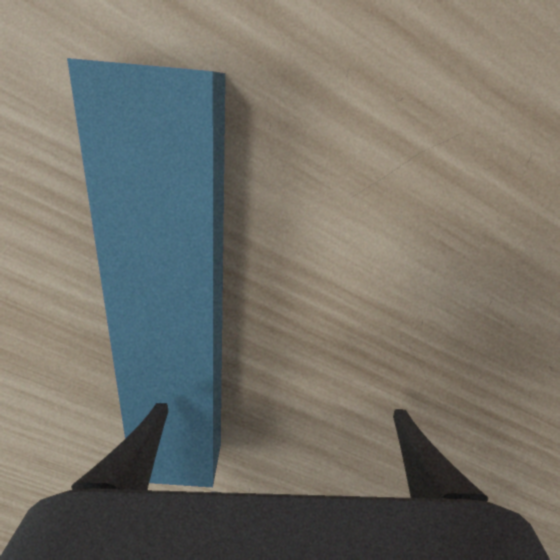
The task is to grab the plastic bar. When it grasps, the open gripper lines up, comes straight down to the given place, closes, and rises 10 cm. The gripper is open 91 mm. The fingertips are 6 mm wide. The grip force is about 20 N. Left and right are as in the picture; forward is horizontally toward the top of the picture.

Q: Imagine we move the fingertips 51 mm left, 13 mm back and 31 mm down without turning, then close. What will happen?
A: It's held firmly, and lifts cleanly.

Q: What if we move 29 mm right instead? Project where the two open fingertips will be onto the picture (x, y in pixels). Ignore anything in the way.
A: [240, 408] and [467, 414]

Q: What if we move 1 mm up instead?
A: [167, 408] and [394, 414]

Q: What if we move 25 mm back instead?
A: [175, 449] and [385, 455]

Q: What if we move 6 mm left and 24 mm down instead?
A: [169, 367] and [367, 373]

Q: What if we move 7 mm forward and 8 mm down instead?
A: [171, 380] and [391, 386]
